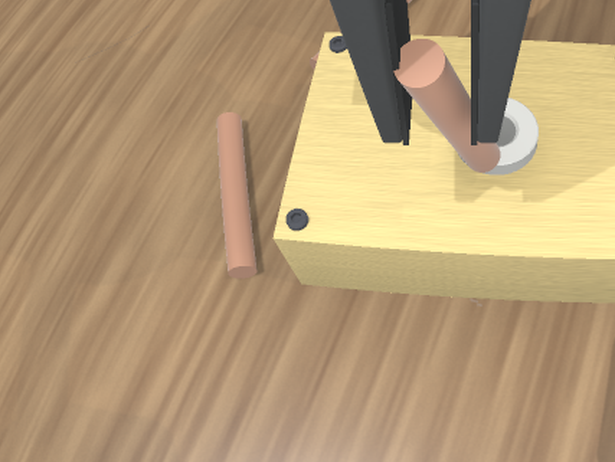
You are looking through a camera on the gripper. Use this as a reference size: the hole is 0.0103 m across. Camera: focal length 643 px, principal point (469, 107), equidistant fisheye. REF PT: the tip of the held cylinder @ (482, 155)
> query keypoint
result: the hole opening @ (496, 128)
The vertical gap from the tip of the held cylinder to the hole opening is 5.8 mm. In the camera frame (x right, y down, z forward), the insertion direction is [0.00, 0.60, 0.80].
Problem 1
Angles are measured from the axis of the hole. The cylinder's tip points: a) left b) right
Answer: b
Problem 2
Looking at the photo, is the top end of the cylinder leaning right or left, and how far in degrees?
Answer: Left, 11°
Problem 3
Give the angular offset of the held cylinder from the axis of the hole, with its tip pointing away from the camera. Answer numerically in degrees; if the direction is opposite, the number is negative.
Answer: 18
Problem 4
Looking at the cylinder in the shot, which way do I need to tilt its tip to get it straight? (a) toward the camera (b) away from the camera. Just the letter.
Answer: a
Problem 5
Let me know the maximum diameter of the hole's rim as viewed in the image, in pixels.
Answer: 39 px
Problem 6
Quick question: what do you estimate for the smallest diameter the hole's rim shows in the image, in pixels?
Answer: 32 px
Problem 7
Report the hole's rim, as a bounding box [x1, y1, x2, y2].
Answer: [477, 112, 516, 144]
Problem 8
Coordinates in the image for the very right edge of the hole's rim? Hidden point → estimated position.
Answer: (516, 129)
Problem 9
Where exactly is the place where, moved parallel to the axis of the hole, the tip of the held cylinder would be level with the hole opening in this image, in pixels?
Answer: (482, 167)
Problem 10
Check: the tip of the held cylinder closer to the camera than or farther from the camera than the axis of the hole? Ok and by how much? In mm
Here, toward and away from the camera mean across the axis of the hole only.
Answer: Closer, 12 mm
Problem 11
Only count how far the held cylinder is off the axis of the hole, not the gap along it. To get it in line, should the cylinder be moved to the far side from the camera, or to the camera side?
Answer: To the far side from the camera, 12 mm.
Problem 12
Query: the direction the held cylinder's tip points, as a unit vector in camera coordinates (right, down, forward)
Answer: [0.20, 0.33, 0.92]
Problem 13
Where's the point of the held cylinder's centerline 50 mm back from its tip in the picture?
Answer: (429, 78)
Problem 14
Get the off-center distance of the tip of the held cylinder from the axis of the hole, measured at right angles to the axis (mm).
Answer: 13 mm
